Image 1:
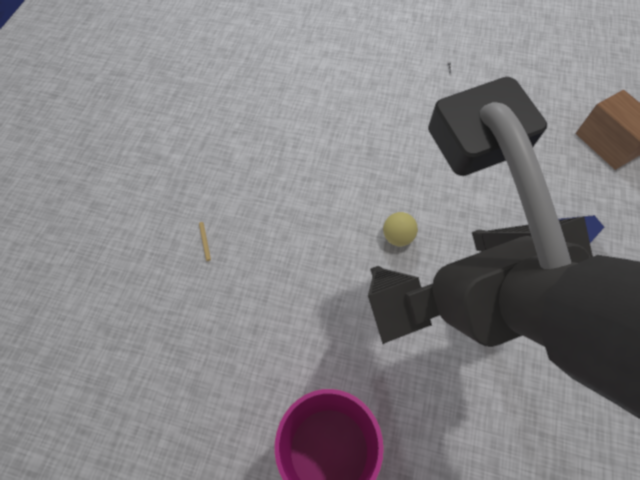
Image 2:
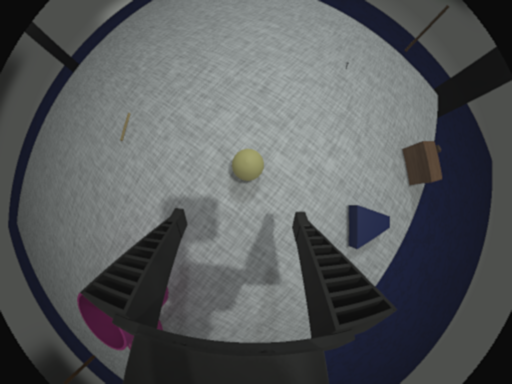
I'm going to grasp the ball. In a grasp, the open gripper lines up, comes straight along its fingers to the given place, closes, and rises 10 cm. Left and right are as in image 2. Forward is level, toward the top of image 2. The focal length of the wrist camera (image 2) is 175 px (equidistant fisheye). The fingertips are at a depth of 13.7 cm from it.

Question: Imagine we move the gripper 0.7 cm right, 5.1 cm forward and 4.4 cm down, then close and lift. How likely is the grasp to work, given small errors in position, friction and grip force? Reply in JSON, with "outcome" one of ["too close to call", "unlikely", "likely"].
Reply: {"outcome": "likely"}

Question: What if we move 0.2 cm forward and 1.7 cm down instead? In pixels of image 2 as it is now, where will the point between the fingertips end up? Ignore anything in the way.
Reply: (239, 215)

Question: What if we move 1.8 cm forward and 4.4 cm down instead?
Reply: (241, 198)

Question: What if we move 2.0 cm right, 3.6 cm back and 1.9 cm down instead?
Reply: (262, 256)

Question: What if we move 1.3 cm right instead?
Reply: (255, 219)

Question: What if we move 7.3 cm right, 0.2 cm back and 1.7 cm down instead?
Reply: (318, 218)

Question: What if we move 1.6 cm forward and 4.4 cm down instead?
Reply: (241, 200)
